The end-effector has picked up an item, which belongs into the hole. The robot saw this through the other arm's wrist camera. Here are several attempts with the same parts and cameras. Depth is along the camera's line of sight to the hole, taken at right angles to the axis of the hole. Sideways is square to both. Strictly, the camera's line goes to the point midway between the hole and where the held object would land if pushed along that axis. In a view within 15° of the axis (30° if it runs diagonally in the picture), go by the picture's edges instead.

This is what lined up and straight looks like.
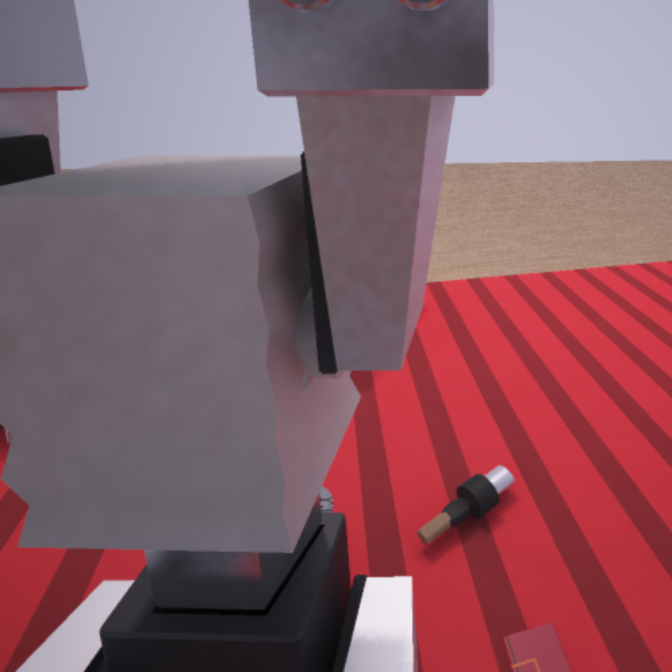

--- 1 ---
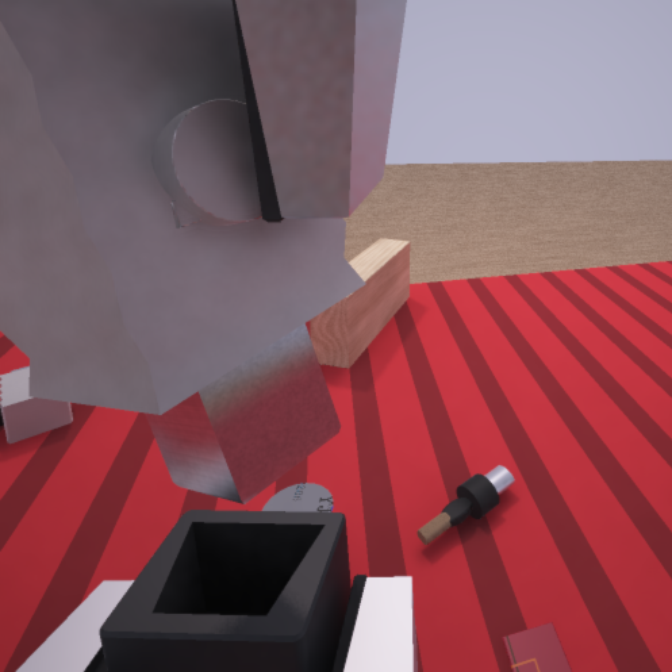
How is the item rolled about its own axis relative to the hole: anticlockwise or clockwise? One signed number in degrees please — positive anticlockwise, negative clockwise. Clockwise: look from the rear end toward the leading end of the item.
-27
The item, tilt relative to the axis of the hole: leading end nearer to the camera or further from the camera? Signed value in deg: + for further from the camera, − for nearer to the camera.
-11
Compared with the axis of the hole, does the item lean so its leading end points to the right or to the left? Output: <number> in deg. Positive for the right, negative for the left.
11
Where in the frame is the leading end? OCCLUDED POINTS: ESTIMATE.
[254, 458]

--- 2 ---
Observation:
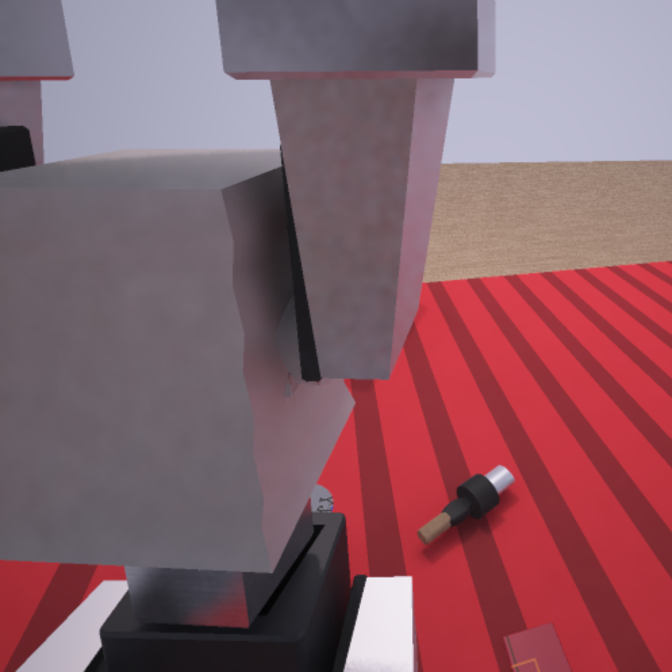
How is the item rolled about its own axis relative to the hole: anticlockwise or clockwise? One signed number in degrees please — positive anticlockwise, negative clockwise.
-2
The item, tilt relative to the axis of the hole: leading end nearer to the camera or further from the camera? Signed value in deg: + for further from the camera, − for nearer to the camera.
0
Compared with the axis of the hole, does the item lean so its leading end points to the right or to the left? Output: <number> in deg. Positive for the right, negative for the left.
0
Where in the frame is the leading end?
[222, 576]

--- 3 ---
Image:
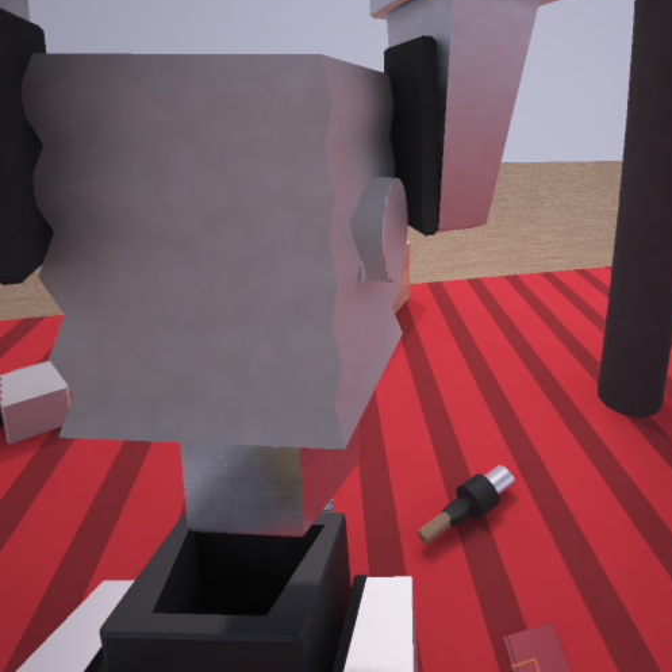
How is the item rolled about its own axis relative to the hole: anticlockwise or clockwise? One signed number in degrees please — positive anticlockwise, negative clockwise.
-1
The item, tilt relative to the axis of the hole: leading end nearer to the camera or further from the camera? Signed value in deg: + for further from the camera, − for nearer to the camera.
-3
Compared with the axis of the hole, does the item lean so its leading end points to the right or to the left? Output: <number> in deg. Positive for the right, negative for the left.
-3
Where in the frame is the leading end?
[271, 496]

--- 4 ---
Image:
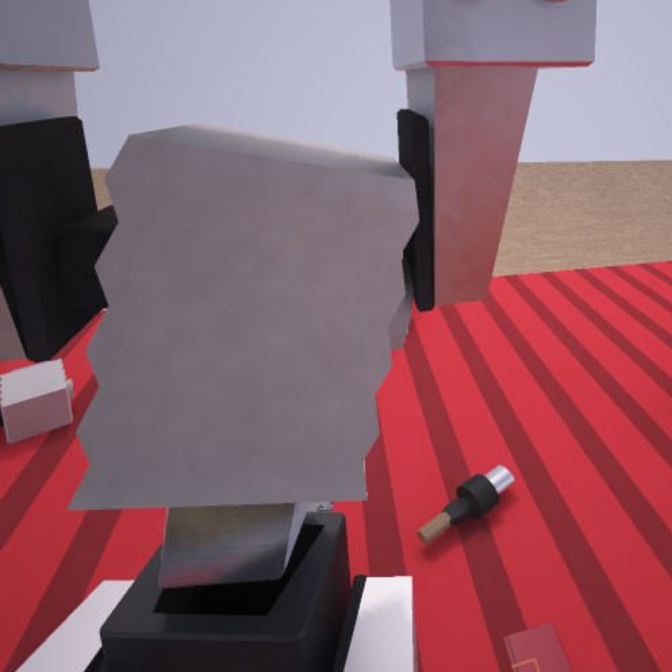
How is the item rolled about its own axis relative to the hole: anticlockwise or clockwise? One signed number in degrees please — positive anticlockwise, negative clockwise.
17
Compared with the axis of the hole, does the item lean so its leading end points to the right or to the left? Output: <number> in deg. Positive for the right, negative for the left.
-13
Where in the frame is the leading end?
[232, 543]

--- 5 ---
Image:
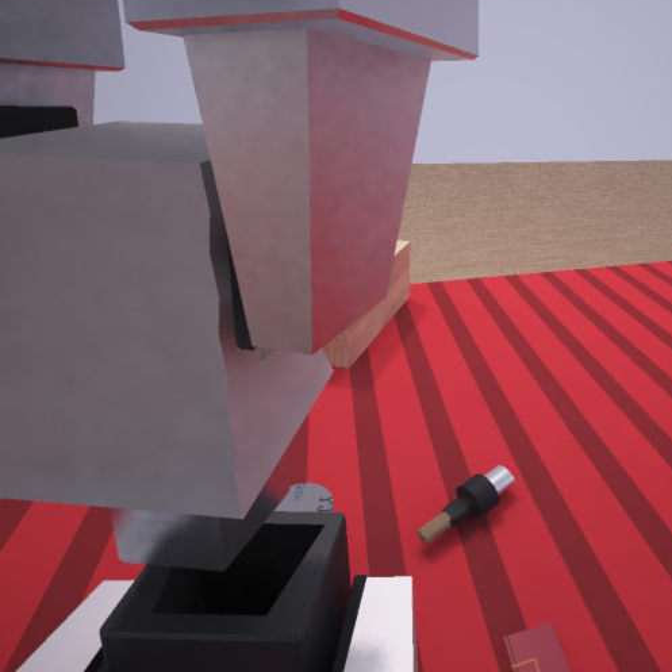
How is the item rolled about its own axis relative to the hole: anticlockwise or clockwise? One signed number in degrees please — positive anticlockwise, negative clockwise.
-2
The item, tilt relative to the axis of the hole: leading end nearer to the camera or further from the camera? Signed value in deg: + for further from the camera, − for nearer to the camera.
3
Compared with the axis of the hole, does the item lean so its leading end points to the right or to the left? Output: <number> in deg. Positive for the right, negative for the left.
-1
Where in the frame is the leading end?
[202, 525]

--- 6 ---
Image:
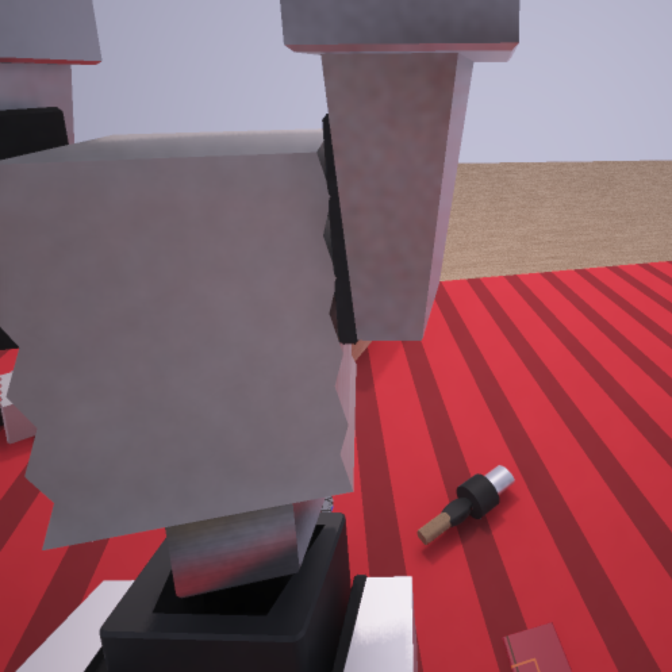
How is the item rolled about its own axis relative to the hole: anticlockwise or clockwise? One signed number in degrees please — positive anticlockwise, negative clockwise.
15
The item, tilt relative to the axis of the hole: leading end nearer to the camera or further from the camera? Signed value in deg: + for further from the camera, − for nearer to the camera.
0
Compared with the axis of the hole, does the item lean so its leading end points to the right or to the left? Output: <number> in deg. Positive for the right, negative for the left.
0
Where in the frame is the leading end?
[251, 543]

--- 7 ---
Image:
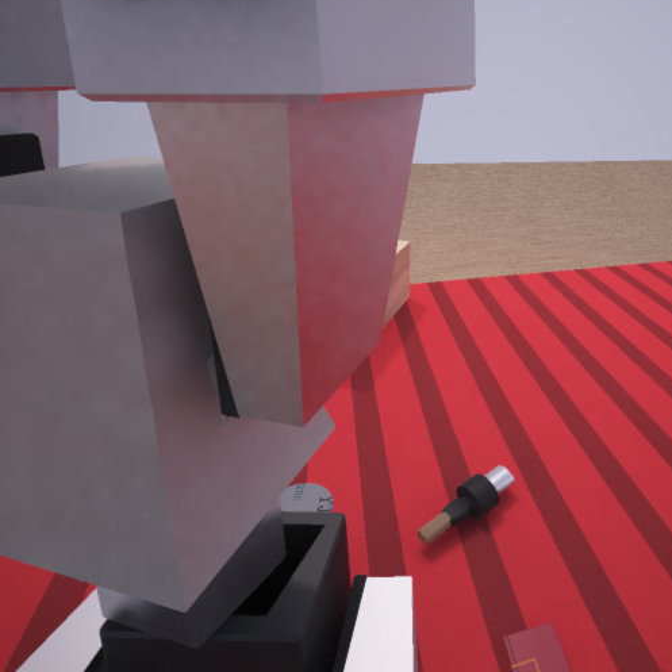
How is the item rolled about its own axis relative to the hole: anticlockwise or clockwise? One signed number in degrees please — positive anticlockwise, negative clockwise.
-13
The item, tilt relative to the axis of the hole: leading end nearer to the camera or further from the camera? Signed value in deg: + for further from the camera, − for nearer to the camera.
0
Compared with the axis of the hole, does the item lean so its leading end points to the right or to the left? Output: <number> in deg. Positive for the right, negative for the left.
0
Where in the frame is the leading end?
[191, 586]
